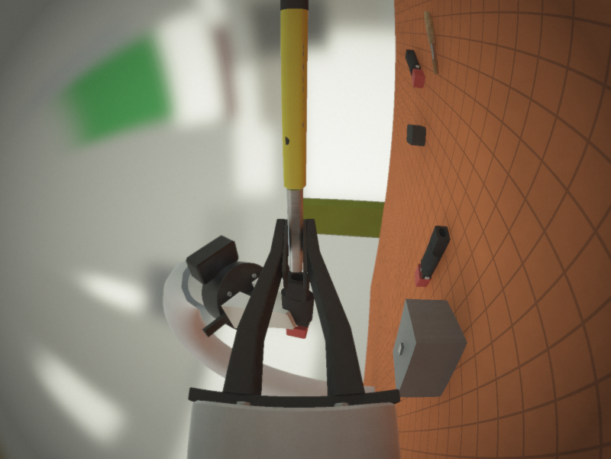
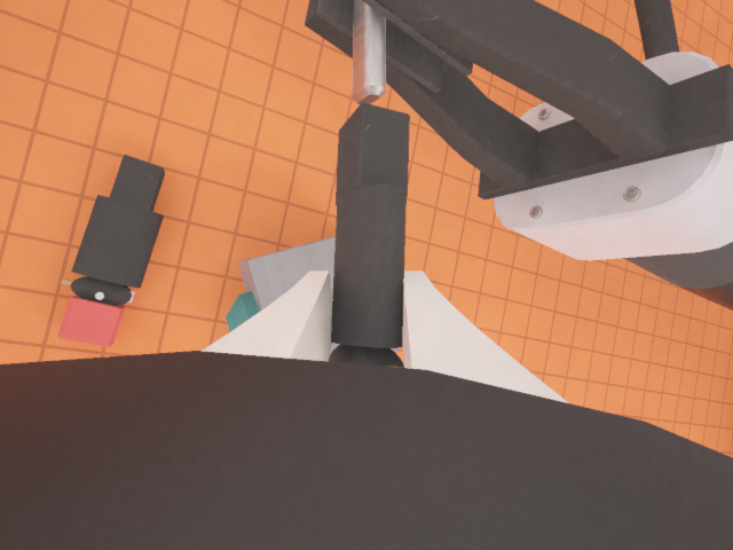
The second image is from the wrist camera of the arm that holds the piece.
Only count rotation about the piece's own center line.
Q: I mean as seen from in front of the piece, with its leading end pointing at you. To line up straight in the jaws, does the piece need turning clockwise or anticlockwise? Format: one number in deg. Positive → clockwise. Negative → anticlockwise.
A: 26
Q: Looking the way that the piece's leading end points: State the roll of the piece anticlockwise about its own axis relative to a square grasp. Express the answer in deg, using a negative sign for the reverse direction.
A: -26
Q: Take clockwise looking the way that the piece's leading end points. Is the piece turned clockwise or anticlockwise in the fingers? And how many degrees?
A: 26° clockwise
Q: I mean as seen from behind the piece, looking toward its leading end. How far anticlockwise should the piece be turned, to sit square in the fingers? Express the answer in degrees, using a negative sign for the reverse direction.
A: 26
